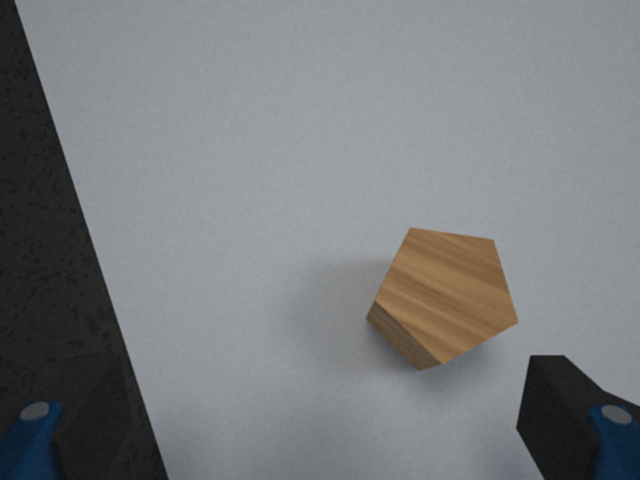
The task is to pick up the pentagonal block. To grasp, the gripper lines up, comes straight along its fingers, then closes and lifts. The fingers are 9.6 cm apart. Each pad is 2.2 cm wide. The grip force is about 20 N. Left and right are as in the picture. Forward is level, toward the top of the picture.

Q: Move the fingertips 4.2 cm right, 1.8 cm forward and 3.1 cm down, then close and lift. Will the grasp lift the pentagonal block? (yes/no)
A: yes
